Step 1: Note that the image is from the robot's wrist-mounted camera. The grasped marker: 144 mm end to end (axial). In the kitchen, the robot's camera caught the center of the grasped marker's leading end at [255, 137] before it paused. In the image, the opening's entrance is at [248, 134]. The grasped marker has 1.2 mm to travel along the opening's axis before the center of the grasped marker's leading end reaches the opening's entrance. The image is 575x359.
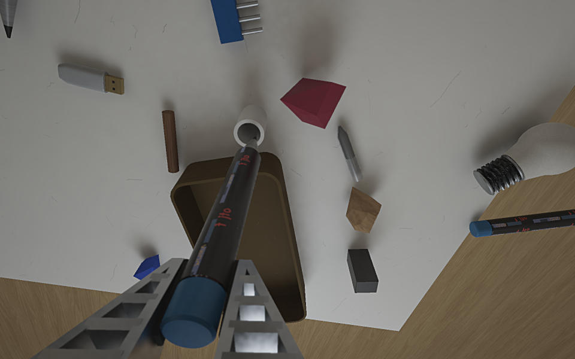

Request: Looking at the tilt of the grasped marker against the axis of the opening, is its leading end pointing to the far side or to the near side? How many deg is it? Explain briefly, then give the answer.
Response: Leading end at [255, 137]
50 mm back along its center line: [243, 171]
If it were straight, that would be at [246, 170]
The difference has a component of 1.8 px to the far side
At about 1.53 px/mm, that's 1.8 / 1.53 = 1.2 mm
Its tail end leans asin(1.2 / 50) = 1° that way, so its leading end points to the near side
Answer: Near side, 1°
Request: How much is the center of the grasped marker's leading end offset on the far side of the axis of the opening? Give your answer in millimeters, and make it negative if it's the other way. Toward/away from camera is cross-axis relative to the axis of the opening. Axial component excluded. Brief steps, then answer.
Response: Leading end at [255, 137], opening at [248, 134]
Gap along the axis ≈ 1.2 mm
Pushed straight in, it lands at [255, 136]
Its miss has a component of 0.6 px to the far side
Scale that way ≈ 1.29 px/mm
Offset = 0.6 / 1.29 = 0.5 mm
Answer: 0.5
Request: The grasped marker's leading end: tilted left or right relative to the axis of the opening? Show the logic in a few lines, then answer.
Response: Leading end at [255, 137]
50 mm back along its center line: [243, 171]
If it were straight, that would be at [246, 170]
The difference has a component of 2.9 px left
At about 1.78 px/mm, that's 2.9 / 1.78 = 1.6 mm
Its tail end leans asin(1.6 / 50) = 2° that way, so its leading end points right
Answer: Right
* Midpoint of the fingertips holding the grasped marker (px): [212, 264]
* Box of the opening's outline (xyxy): [237, 122, 260, 144]
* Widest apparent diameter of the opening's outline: 24 px
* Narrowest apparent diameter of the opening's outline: 21 px
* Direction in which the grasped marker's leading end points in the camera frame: [0.04, -0.52, 0.86]
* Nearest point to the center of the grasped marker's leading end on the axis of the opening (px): [248, 134]
